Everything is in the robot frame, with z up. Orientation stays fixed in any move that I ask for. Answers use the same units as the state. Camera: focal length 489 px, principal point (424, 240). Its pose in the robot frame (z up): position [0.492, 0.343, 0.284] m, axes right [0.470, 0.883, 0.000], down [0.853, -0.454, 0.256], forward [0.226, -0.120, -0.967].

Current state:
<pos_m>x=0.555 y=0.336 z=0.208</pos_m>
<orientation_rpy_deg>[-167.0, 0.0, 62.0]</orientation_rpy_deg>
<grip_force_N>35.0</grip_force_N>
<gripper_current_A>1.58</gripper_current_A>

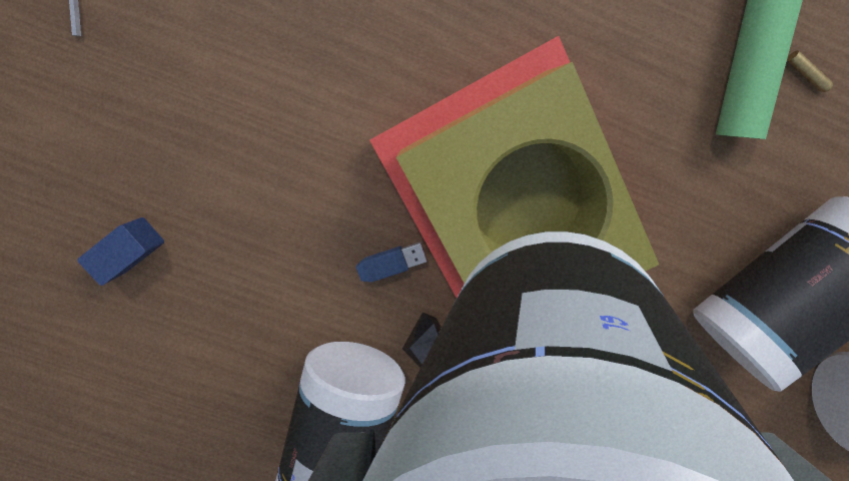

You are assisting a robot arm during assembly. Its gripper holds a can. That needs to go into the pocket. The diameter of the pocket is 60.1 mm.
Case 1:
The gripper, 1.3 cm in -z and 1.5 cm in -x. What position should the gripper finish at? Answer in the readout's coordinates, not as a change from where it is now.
x=0.540 y=0.336 z=0.195
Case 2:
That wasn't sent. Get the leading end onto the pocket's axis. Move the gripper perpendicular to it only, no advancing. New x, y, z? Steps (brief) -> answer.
Now at x=0.555 y=0.336 z=0.208
Move by x=-0.008 y=0.022 z=0.000
x: 0.555 - 0.008 = 0.547
y: 0.336 + 0.022 = 0.358
z: 0.208 + 0.000 = 0.208
So: x=0.547 y=0.358 z=0.208
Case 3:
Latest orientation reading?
[-167.0, 0.0, 62.0]
